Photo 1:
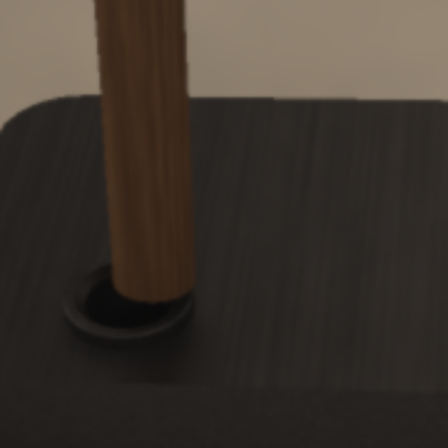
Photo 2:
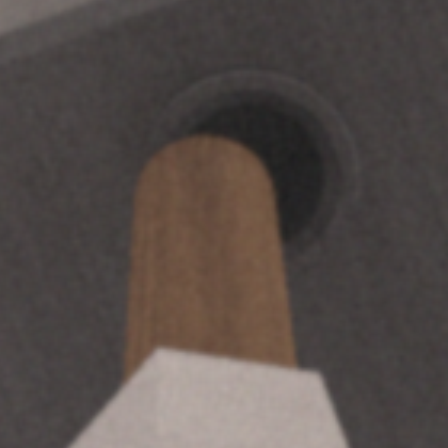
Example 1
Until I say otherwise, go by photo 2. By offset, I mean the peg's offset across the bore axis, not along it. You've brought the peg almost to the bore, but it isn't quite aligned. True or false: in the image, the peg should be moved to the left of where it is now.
False
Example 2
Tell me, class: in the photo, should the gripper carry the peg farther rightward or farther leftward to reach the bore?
It should carry it farther rightward.
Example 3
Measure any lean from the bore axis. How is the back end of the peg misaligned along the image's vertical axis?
Tilted down
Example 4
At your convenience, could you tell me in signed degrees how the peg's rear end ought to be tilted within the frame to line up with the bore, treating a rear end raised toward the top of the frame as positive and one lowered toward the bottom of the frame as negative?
+8°
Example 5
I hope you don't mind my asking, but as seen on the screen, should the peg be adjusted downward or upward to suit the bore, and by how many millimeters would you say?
Upward, 1.5 mm
